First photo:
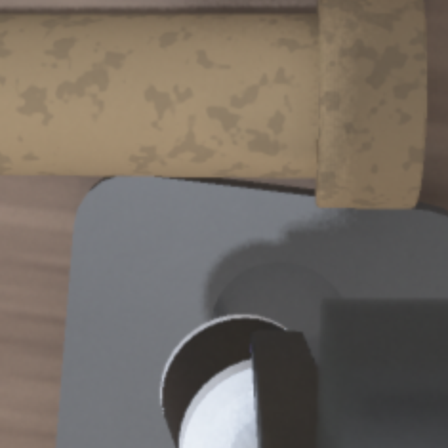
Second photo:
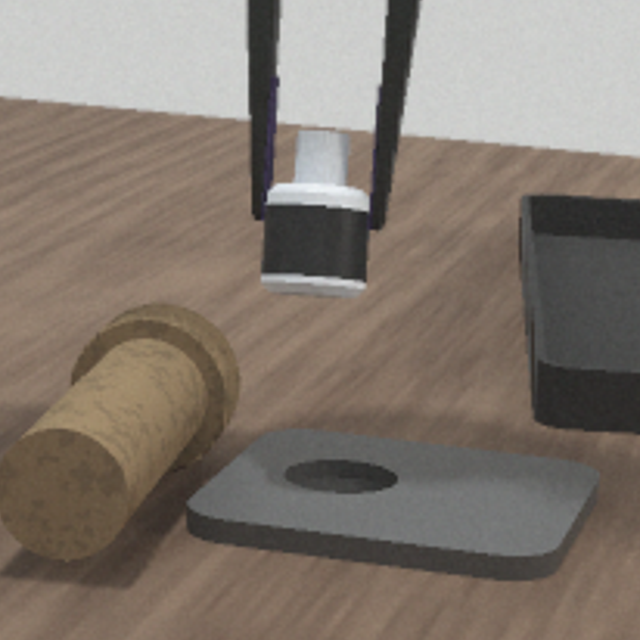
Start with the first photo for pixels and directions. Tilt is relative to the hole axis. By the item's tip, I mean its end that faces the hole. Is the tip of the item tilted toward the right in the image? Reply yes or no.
no
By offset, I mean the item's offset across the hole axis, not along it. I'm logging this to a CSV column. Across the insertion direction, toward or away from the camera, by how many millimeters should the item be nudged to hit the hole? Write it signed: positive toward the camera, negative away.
-7.1
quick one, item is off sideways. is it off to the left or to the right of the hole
to the left
